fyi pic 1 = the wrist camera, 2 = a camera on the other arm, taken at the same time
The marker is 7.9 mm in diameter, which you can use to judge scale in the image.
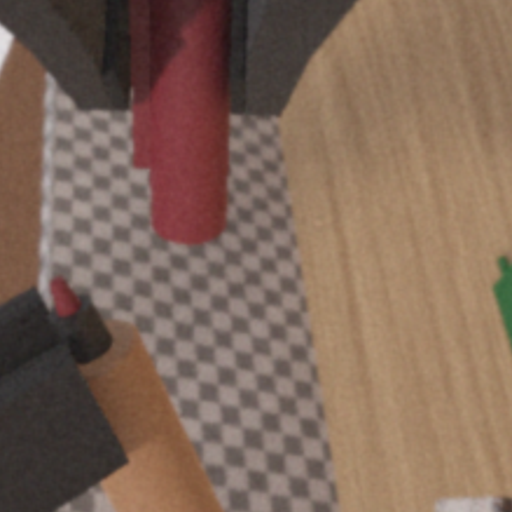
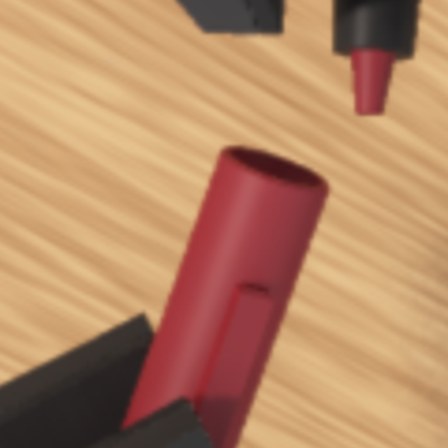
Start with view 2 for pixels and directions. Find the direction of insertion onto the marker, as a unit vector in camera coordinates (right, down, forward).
[0.06, -0.98, 0.18]

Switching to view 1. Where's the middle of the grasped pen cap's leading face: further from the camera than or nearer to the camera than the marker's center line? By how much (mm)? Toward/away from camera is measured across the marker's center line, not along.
nearer, 7.8 mm

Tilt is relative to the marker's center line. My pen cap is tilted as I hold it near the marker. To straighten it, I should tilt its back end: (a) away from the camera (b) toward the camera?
a

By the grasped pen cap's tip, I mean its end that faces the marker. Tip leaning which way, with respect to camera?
Away from the camera.

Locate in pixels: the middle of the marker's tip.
(55, 280)

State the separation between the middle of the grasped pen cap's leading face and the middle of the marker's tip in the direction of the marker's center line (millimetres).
2.7 mm

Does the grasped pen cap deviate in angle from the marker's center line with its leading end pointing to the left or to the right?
left

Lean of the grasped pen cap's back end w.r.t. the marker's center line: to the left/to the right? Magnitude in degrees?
right, 18 deg

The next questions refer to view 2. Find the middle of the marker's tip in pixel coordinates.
(369, 114)

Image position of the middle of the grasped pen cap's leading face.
(276, 166)

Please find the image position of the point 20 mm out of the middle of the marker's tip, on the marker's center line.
(353, 352)

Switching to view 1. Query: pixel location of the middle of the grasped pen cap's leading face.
(188, 222)

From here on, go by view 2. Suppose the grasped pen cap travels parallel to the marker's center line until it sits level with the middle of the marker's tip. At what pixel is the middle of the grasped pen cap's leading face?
(278, 138)

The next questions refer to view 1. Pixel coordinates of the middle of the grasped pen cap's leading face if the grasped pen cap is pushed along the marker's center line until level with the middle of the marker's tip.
(195, 237)

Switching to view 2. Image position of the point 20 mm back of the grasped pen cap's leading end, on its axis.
(208, 357)

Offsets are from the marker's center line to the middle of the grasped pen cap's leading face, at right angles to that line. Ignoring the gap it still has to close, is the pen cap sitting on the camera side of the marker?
No

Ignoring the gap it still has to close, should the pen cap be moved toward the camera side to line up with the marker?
Yes
